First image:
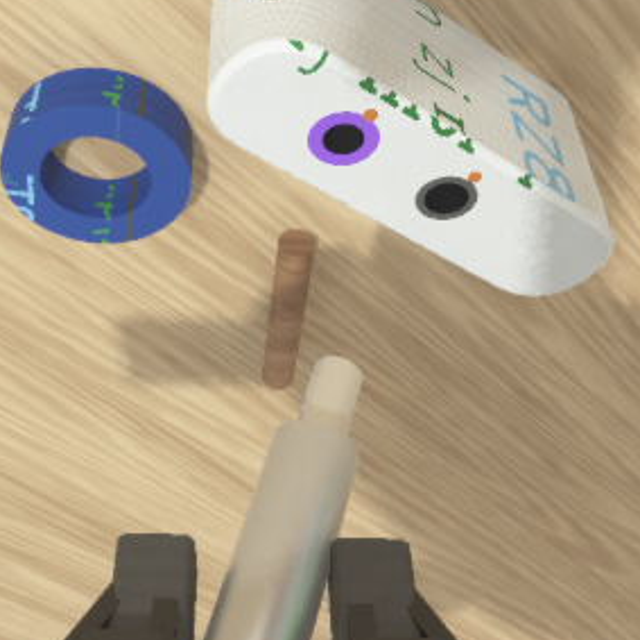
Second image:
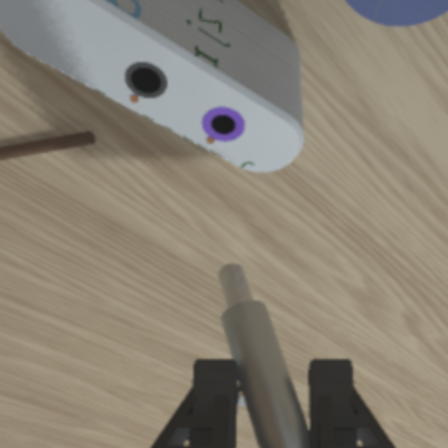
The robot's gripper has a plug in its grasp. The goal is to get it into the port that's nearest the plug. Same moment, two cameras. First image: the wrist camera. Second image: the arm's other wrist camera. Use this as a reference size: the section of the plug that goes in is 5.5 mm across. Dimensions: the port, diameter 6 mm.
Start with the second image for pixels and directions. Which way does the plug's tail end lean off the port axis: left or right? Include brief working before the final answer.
Tip at [229, 268]
30 mm back along its center line: [272, 402]
If it were straight, that would be at [222, 408]
The difference has a component of 49.6 px right
At about 5.65 px/mm, that's 49.6 / 5.65 = 8.8 mm
Its tail end leans asin(8.8 / 30) = 17° that way, so its tip points left
=> Right
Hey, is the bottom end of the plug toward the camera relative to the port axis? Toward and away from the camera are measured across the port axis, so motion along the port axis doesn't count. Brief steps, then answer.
The second image: tip at [229, 268], port at [223, 124]
The first image: tip at [340, 366], port at [343, 139]
Let g be the gap along the axis, d the offset away from the second image's camera, and s the offset to the right in the second image
s ≈ 3.1 mm
In the second image it looks 27.7 mm out along the axis: 0.65 g + 0.76 d - 0.01 s = 27.7
In the first image it looks 25.5 mm out along the axis: 0.67 g - 0.72 d - 0.17 s = 25.5
Solving: g = 40.7 mm, d = 1.7 mm
=> No
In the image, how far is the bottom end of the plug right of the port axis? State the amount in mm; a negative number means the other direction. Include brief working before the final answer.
Tip at [229, 268], port at [223, 124]
Gap along the axis ≈ 40.6 mm
Pushed straight in, it lands at [236, 131]
Its miss has a component of 13.0 px right
Scale that way ≈ 4.21 px/mm
Offset = 13.0 / 4.21 = 3.1 mm
=> 3.1
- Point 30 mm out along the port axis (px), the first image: [358, 304]
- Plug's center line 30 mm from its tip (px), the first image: [263, 618]
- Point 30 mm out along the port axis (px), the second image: [217, 222]
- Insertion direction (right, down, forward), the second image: [0.00, -0.85, 0.52]
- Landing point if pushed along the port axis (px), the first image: [323, 128]
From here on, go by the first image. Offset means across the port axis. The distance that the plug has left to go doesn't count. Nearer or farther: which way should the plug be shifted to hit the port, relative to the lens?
Farther
